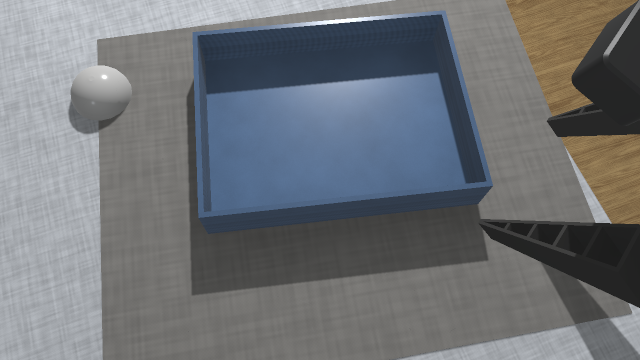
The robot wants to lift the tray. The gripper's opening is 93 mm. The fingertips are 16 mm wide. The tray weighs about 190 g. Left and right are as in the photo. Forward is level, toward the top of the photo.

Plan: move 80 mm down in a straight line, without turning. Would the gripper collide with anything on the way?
Yes
